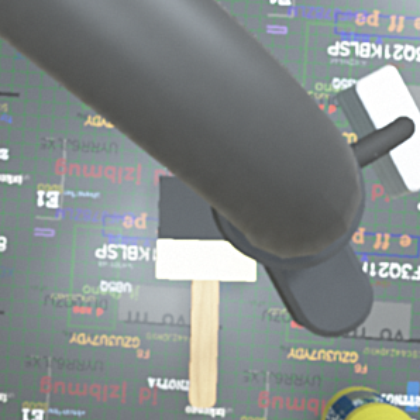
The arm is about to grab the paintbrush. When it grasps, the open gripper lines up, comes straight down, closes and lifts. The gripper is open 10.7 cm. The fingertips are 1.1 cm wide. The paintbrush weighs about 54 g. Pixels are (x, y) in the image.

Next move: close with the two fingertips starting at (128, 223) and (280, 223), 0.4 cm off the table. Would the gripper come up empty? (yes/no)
no
